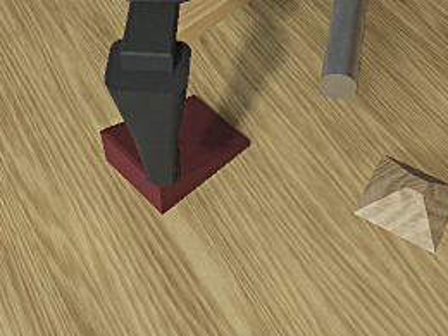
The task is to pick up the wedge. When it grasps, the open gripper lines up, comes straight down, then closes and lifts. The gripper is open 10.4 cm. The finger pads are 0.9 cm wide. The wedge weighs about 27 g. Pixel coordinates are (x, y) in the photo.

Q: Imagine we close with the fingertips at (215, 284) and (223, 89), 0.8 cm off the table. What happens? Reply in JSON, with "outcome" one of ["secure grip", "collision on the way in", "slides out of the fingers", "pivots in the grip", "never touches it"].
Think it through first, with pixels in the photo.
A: Way in: clear.
The fingers overlap it by 0.4 cm from their tips.
They meet a corner or a slope.
That's too steep for friction to hold.
Answer: {"outcome": "slides out of the fingers"}
